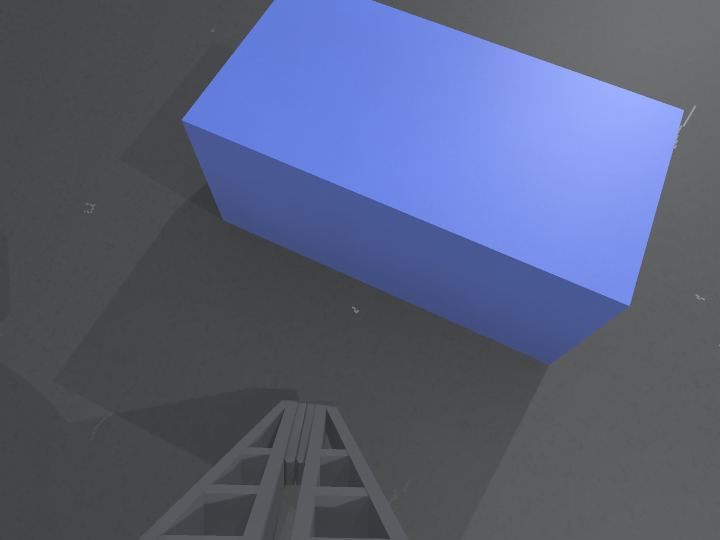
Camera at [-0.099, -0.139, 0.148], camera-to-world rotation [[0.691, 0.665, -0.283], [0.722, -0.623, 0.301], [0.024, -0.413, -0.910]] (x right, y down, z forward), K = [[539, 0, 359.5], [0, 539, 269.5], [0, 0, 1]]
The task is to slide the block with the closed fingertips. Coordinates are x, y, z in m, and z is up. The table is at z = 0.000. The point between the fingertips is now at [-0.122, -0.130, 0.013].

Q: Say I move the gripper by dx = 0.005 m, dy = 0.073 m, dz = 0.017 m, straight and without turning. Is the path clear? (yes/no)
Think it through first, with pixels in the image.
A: Path of the gripper's tip: [307, 411] to [530, 213]
Height above the table: 0.013 m to 0.030 m
After 0.043 m, a finger hits the block at [462, 286].
Answer: no
